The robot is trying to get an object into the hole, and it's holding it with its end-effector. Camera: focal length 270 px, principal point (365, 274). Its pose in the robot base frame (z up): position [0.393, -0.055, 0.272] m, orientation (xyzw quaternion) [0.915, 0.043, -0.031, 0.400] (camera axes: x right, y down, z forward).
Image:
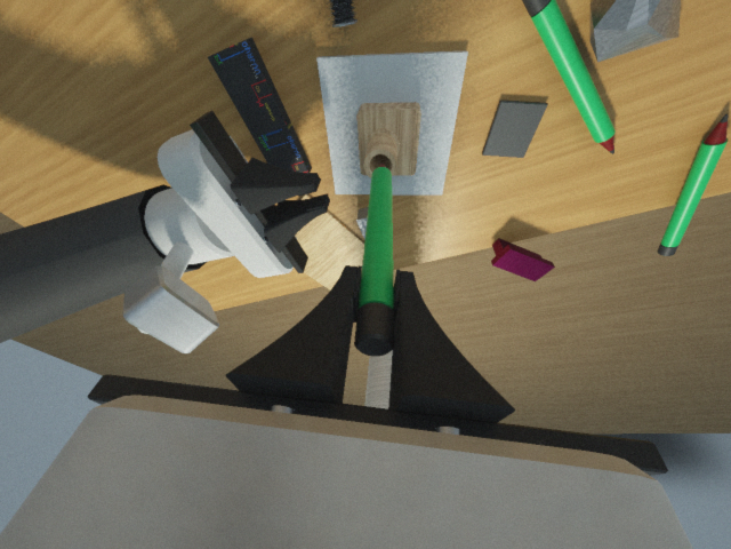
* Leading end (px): (382, 163)
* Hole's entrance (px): (380, 166)
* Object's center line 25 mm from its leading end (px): (381, 181)
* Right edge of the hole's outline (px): (391, 167)
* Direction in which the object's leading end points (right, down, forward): [0.06, -0.70, 0.71]
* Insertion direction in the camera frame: [0.09, -0.73, 0.68]
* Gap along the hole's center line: 5.9 mm
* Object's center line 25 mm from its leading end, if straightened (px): (380, 182)
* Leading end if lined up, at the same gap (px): (379, 169)
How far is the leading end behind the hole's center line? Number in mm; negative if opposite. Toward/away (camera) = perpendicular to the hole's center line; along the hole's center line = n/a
-4.4
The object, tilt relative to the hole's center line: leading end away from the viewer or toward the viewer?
Away
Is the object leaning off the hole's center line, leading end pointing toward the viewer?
No
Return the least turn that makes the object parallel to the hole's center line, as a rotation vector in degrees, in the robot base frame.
[2, -1, 0]
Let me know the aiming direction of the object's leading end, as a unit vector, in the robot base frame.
[-0.03, -0.04, -1.00]
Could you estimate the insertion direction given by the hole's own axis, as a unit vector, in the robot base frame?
[0.00, 0.00, -1.00]
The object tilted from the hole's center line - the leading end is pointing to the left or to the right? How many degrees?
Left, 1 deg
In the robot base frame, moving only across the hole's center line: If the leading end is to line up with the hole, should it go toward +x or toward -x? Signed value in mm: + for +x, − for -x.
-1.3
